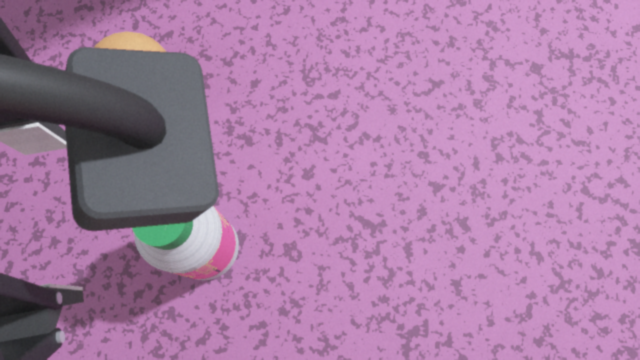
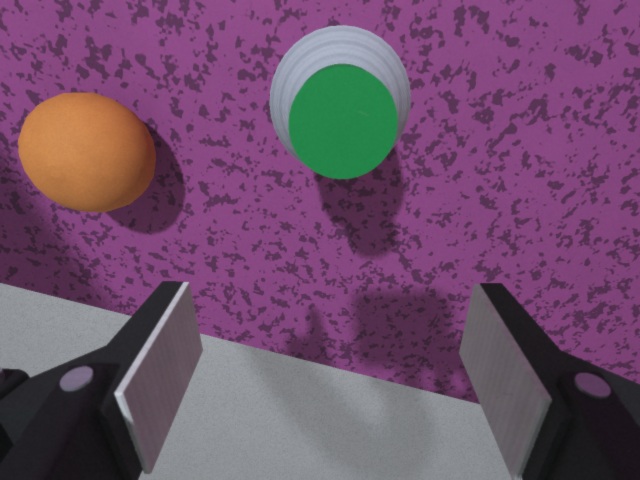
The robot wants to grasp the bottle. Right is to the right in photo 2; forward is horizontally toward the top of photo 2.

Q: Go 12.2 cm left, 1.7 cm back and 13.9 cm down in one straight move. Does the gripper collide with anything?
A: Yes
